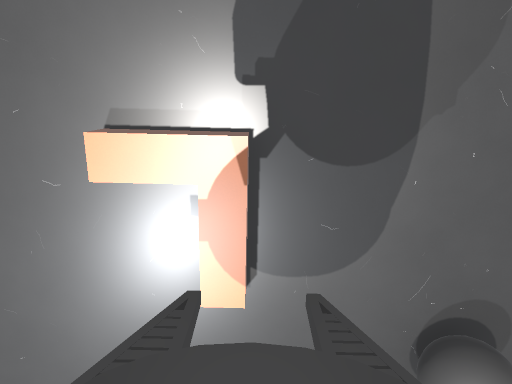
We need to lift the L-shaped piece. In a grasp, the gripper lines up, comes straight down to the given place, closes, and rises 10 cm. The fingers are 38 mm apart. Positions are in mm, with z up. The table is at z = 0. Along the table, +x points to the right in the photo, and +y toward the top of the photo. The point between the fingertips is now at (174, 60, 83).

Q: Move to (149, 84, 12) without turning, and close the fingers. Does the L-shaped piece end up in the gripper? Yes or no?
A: No
